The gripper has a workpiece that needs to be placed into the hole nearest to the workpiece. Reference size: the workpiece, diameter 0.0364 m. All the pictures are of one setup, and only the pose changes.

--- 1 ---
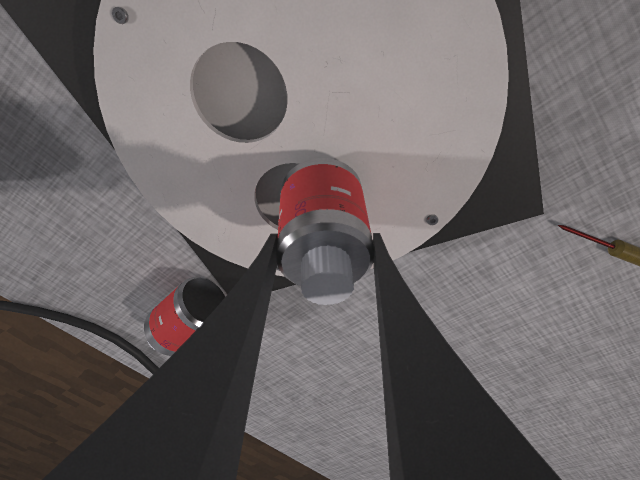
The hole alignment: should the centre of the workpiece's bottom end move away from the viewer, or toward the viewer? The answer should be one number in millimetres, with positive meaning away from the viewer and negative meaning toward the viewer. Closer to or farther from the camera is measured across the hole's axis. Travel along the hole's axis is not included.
9.9

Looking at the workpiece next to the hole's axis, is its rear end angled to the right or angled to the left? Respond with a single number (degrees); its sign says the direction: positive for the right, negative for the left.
6

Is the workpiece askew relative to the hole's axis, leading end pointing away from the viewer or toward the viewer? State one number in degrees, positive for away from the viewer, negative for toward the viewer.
-6
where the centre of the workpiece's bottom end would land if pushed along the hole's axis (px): (321, 187)
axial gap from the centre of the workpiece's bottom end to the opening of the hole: 3.1 mm

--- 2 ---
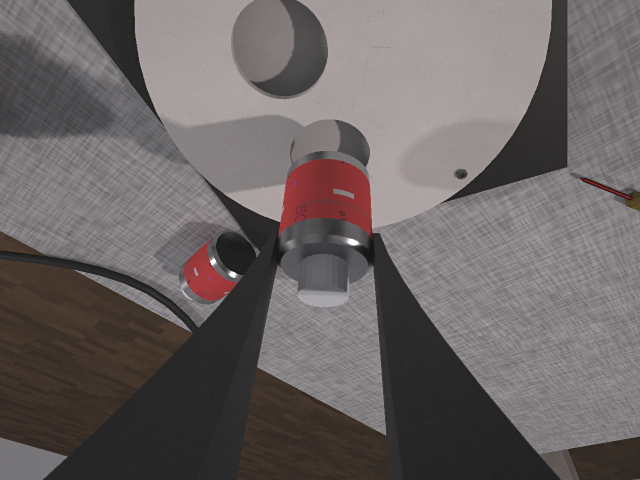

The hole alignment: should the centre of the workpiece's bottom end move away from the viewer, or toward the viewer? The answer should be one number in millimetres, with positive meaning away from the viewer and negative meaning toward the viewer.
2.6

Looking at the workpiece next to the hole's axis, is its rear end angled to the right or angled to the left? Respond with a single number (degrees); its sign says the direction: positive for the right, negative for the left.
1

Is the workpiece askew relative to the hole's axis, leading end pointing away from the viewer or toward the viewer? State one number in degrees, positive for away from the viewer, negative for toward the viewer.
-12
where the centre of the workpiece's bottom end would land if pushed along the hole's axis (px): (329, 152)
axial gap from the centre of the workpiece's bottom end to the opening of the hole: 22.8 mm

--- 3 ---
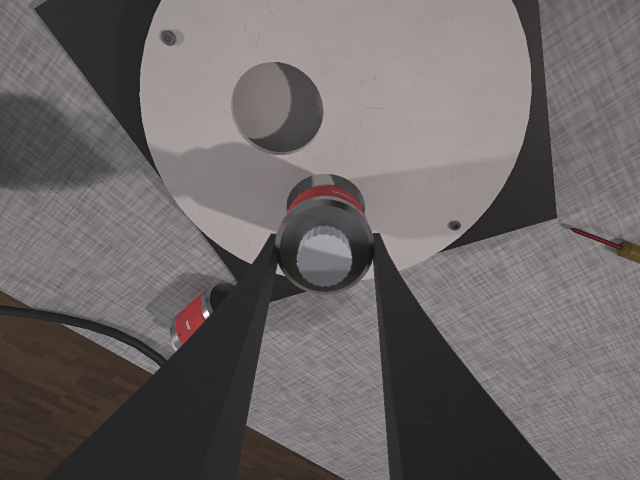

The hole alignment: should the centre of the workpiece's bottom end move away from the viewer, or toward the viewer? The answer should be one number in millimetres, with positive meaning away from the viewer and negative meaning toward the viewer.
-0.3

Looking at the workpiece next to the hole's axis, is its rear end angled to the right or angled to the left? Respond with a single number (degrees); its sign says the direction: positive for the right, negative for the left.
0

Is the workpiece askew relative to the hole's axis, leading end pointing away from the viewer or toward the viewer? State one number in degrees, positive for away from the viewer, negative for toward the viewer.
21
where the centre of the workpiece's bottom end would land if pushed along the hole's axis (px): (325, 210)
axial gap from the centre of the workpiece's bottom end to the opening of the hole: 10.8 mm
